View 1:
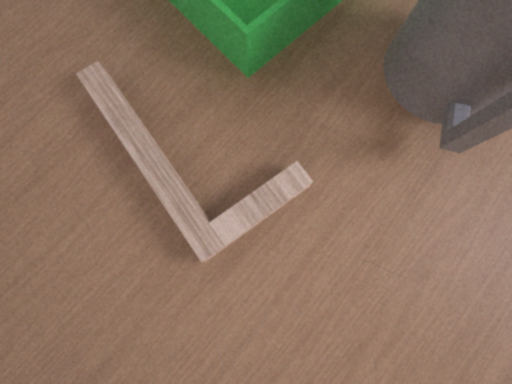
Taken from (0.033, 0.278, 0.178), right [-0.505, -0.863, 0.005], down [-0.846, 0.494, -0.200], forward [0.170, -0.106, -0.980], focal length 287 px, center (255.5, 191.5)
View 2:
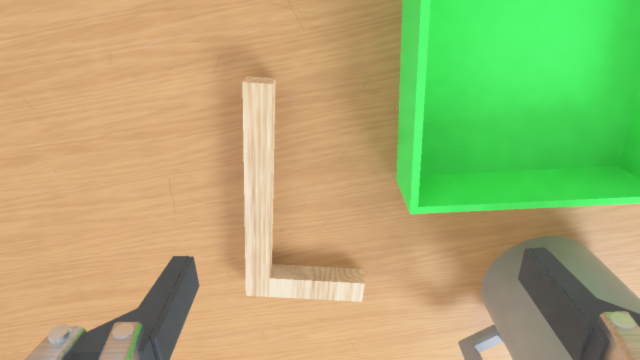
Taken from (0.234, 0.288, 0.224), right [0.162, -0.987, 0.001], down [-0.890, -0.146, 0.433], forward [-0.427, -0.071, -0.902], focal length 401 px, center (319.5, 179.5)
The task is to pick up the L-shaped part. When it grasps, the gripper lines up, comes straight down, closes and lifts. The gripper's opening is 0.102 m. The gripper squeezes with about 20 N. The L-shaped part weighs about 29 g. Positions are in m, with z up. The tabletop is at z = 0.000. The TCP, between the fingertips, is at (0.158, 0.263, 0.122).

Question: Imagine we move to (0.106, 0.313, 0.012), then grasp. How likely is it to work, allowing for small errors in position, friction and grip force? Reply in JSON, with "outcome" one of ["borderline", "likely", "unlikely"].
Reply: {"outcome": "likely"}

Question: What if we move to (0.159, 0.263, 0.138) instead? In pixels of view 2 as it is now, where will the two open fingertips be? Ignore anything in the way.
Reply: (181, 304) and (549, 296)

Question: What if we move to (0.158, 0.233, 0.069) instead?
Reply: (299, 203) and (531, 197)
